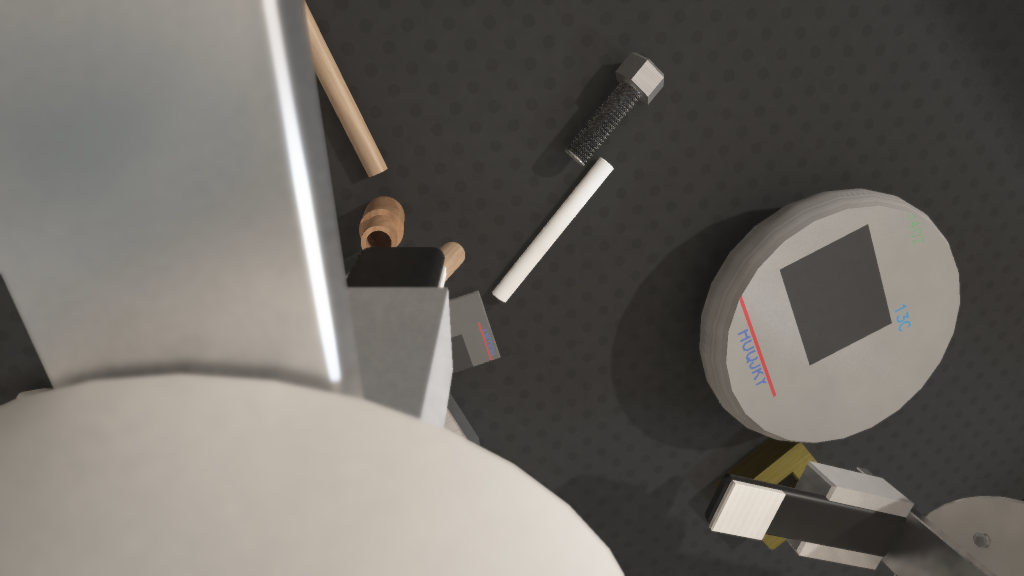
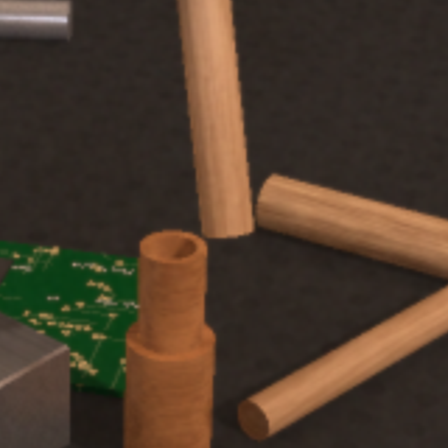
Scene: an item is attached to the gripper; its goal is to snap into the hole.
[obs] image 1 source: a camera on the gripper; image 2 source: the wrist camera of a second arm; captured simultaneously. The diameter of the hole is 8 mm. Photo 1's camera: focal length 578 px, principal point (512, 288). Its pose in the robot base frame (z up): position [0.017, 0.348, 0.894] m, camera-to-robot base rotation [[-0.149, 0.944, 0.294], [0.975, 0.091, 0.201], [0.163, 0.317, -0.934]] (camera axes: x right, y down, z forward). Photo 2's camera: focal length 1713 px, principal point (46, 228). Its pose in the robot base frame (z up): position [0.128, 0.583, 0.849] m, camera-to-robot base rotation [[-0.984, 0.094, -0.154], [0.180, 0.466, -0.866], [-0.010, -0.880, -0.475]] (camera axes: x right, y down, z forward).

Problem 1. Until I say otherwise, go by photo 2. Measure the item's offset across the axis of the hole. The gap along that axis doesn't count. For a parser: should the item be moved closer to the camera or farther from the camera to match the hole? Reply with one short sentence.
It should be moved farther from the camera.

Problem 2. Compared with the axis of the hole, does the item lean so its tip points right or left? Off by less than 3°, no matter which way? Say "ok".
right

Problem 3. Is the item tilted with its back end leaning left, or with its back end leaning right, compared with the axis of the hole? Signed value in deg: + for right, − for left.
-8.2

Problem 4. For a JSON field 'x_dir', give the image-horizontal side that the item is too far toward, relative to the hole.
right

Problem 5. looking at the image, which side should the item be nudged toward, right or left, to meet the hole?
left

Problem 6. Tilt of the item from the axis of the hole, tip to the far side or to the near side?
near side

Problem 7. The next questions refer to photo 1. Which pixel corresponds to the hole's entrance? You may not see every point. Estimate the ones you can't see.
(378, 242)

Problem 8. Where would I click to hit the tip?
(452, 254)

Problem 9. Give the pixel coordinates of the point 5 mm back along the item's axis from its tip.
(448, 258)

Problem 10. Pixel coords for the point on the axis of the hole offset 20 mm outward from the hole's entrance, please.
(375, 259)

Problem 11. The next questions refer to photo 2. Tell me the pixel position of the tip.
(228, 232)

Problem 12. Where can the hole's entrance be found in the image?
(173, 246)

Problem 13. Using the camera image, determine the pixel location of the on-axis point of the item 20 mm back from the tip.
(214, 100)

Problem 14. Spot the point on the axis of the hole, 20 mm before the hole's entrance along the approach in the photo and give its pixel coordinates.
(176, 137)

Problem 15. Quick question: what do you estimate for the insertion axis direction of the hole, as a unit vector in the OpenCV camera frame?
[0.01, 0.88, 0.48]

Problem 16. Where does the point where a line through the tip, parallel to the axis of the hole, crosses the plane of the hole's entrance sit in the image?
(224, 314)

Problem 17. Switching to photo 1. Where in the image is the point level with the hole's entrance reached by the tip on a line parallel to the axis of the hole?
(449, 242)
